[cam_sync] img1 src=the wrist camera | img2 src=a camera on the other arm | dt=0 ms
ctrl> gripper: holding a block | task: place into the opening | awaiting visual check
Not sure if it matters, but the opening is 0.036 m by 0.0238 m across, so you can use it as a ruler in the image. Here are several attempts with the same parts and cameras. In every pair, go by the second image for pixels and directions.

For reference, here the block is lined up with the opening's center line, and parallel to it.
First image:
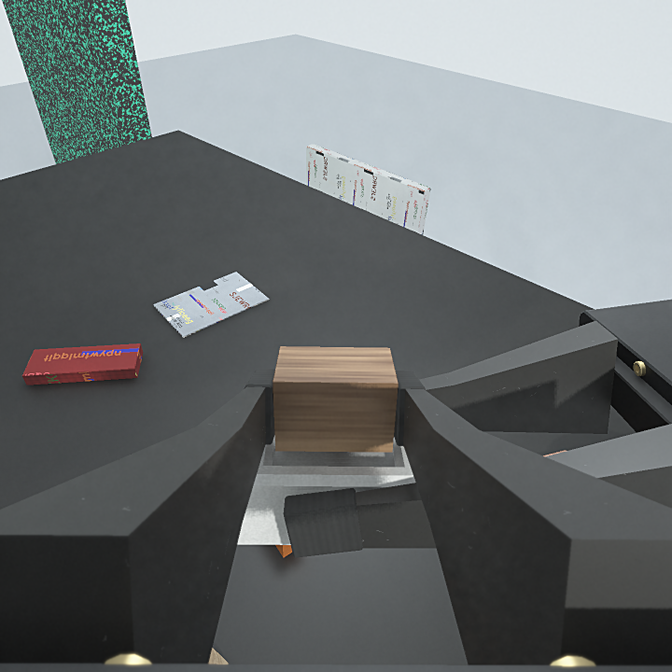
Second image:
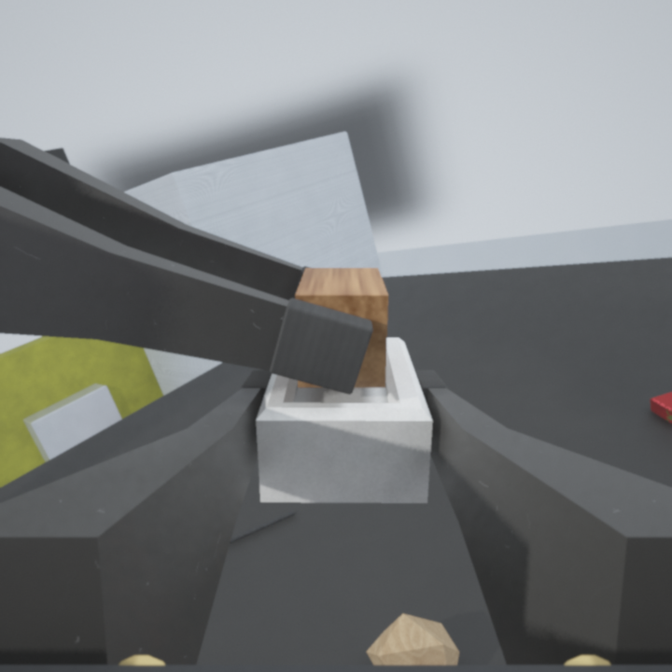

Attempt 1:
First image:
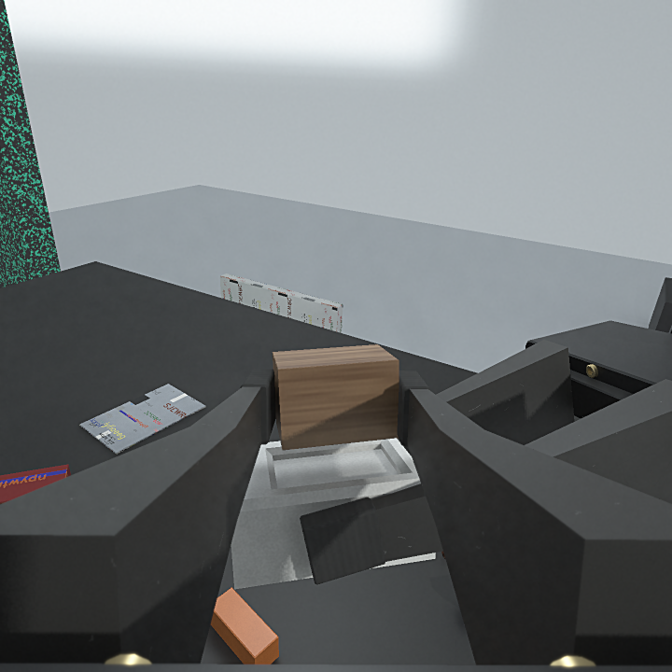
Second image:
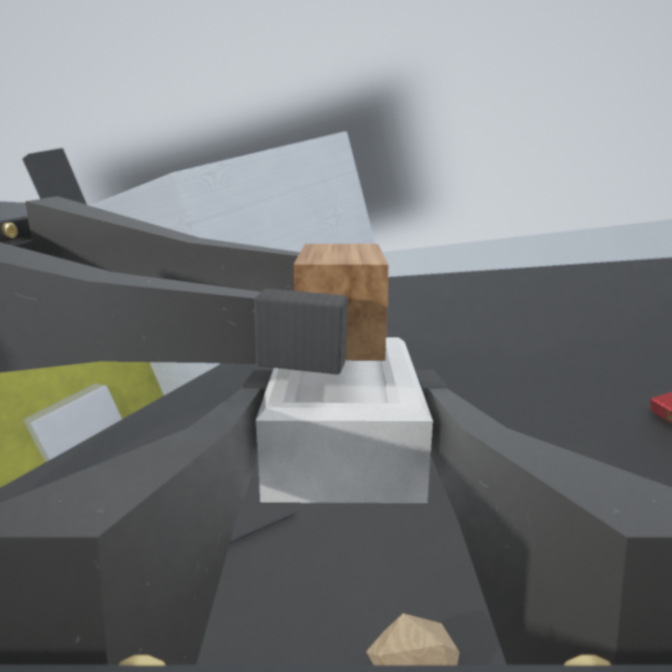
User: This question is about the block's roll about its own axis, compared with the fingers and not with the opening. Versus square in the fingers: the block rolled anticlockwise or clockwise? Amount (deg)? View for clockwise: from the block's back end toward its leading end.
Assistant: 10.3 deg anticlockwise
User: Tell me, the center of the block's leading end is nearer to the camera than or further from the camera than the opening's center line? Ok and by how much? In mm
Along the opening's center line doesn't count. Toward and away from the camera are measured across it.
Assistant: 0 mm
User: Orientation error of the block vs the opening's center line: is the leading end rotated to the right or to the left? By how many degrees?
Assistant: 0.0 deg
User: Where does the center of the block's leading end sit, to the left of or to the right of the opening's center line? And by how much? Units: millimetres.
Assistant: 0 mm
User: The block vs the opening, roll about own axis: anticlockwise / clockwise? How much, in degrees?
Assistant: 0.0 deg
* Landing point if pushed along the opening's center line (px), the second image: x=341, y=371

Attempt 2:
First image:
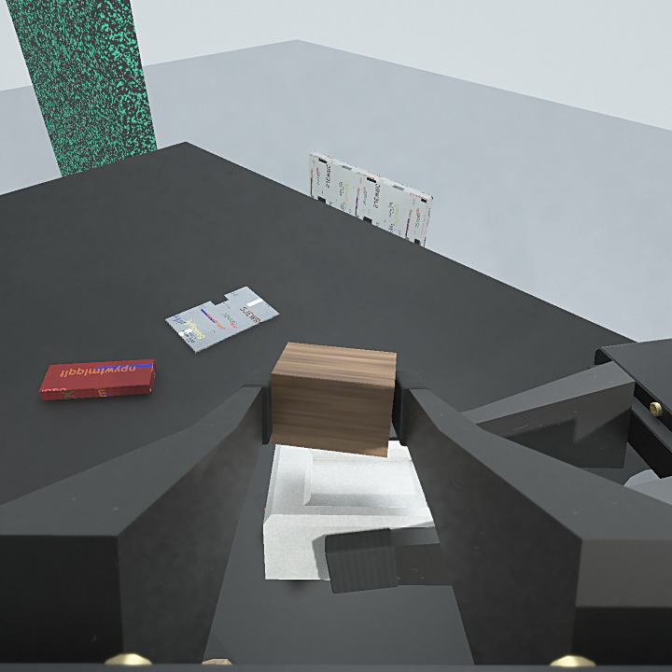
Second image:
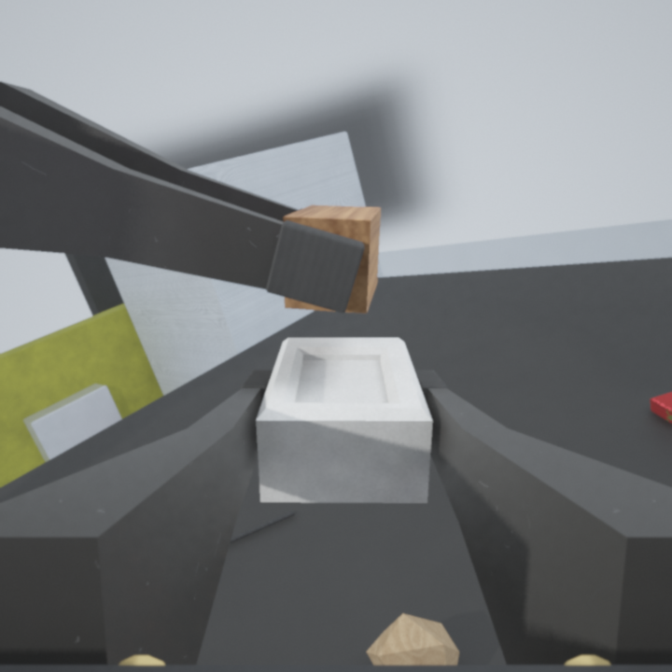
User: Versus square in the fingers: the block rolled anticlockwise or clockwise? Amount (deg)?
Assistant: 8.2 deg clockwise
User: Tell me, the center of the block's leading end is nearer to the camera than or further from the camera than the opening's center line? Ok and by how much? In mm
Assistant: 11 mm further
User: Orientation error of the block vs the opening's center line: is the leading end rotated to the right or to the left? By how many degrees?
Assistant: 1.4 deg left
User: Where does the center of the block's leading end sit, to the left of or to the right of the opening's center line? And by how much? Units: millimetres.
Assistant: 2 mm left
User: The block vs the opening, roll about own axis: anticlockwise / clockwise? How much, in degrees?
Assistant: 8.2 deg clockwise
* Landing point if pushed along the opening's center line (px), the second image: x=335, y=356

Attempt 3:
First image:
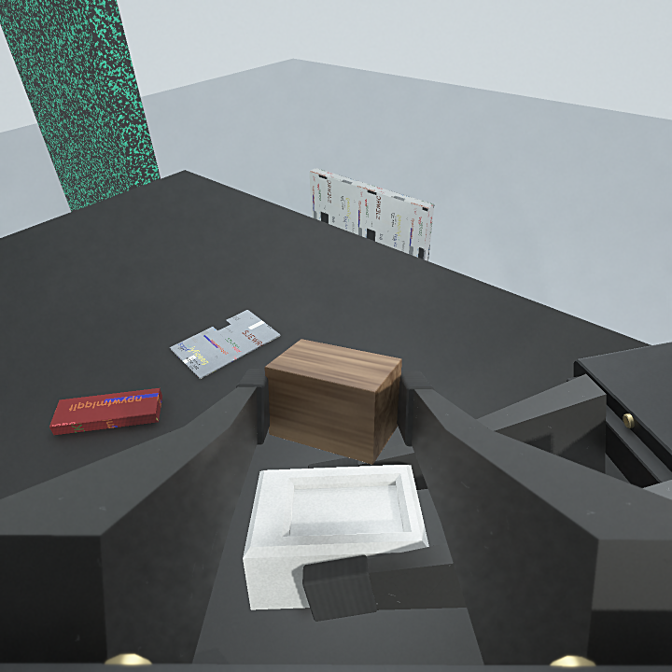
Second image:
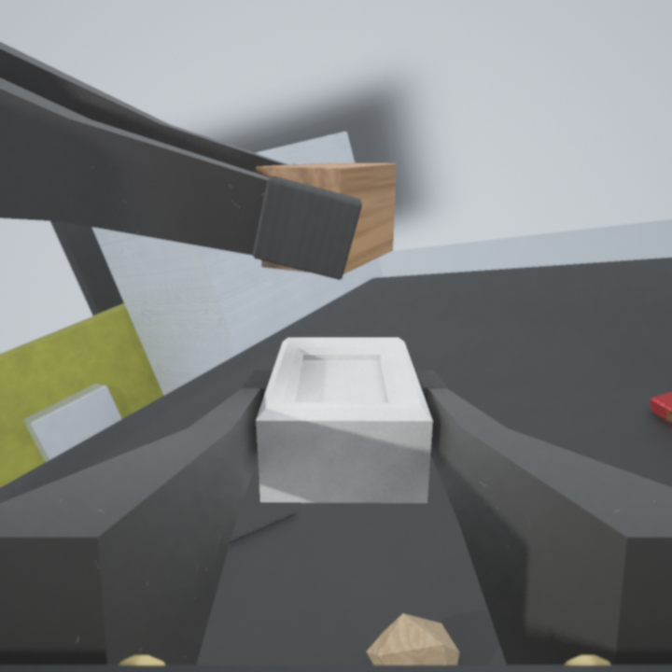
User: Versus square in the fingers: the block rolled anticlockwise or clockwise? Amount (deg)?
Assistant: 26.0 deg clockwise
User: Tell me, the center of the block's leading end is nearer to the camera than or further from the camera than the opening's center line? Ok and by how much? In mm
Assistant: 2 mm further
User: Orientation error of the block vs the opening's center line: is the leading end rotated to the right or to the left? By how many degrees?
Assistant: 0.1 deg right
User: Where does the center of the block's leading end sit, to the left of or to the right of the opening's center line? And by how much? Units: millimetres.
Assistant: 2 mm left
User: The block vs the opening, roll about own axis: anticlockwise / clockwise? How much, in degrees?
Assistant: 25.9 deg clockwise
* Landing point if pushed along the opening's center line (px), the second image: x=332, y=368
